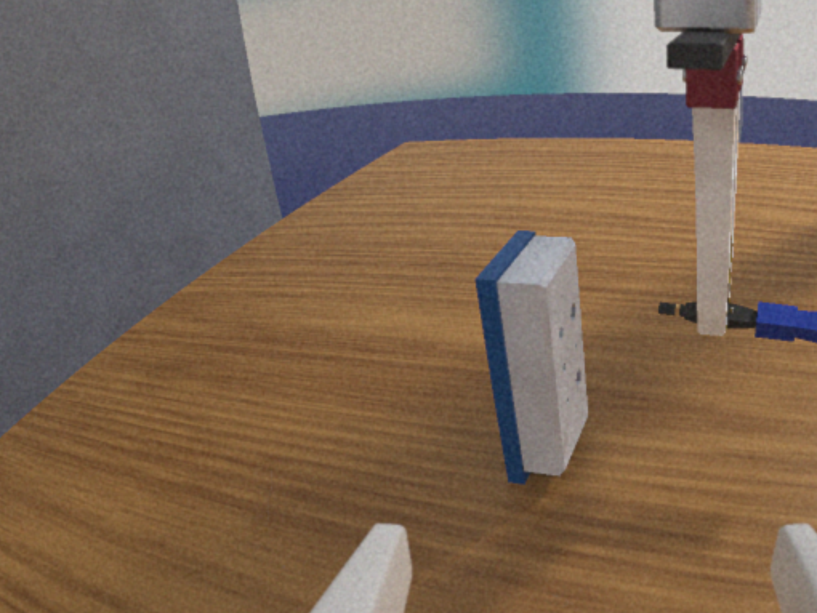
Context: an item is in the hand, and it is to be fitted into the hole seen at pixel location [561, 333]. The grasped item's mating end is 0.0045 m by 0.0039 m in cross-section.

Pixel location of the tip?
(659, 307)
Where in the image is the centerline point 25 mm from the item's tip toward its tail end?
(729, 316)
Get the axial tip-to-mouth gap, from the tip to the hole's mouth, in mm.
25.3
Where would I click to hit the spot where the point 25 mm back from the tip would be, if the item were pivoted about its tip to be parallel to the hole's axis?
(729, 313)
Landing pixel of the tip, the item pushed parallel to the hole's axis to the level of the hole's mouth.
(589, 302)
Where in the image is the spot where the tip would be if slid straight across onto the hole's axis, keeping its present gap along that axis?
(640, 339)
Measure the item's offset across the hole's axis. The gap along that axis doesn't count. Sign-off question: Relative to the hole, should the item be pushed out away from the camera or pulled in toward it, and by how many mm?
In toward the camera, 32.9 mm
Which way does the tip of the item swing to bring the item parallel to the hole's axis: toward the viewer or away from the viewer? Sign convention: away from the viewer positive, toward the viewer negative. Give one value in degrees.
3
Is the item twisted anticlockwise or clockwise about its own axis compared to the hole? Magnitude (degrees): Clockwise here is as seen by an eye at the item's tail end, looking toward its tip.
Hard to tell from this view: probably between 19° clockwise and 40° anticlockwise. I'd look again from closer, or from another side.
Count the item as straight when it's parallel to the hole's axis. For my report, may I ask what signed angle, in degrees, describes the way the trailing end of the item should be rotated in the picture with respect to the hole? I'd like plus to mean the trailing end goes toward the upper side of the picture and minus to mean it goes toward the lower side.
+2°
